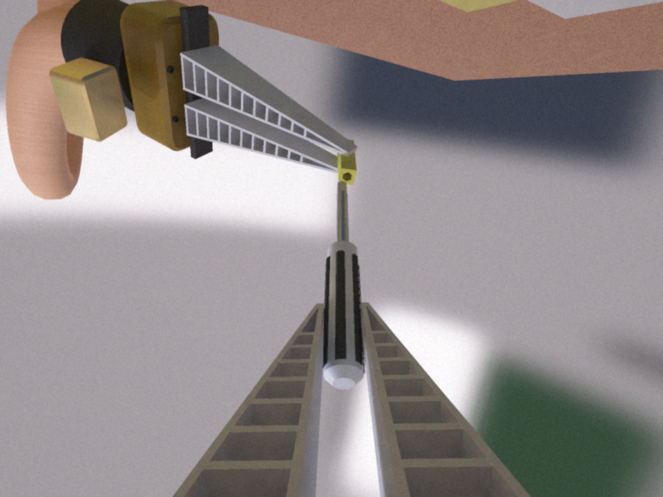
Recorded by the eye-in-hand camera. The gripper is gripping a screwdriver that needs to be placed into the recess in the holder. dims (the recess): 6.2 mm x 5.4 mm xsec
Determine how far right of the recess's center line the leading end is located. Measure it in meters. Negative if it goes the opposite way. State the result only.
-0.003
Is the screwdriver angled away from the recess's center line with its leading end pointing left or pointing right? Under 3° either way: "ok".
ok
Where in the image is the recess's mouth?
(347, 176)
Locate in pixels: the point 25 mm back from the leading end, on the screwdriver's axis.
(342, 211)
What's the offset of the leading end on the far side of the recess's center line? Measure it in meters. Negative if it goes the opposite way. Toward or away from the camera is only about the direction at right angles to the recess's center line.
-0.003
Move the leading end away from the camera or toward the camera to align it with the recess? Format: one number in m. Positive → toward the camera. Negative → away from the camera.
-0.003
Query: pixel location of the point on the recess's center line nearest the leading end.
(347, 188)
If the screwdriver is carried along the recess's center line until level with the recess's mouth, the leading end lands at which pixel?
(341, 173)
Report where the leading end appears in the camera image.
(342, 184)
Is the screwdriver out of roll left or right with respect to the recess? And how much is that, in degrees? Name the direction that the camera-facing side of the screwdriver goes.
left, 12°
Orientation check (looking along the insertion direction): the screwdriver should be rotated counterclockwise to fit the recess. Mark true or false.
False
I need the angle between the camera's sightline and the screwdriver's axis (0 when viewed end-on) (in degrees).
33°
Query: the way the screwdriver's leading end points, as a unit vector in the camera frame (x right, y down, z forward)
[0.02, -0.67, 0.74]
